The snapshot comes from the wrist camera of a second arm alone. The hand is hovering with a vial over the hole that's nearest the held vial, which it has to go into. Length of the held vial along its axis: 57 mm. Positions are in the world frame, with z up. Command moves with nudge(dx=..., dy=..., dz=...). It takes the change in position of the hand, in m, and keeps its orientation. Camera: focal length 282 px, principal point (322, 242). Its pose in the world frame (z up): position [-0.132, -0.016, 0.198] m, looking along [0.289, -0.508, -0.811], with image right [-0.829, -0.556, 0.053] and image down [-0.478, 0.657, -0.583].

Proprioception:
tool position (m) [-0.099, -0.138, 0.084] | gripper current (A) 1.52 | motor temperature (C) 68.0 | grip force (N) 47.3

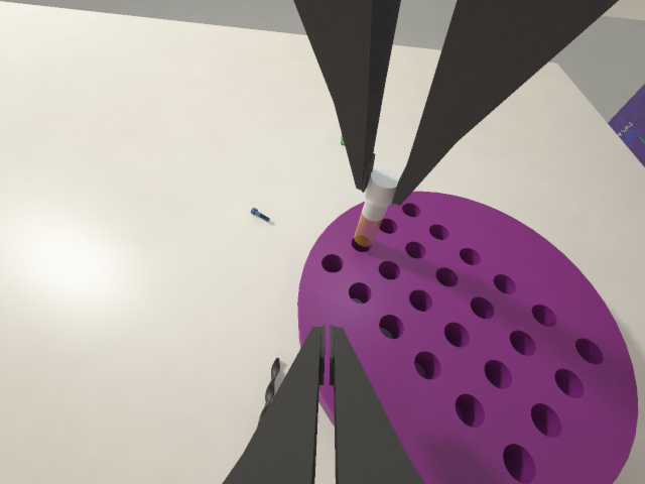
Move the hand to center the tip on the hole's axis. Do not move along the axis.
nudge(dx=0.000, dy=0.000, dz=0.000)
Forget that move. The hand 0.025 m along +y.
nudge(dx=0.000, dy=0.025, dz=0.000)
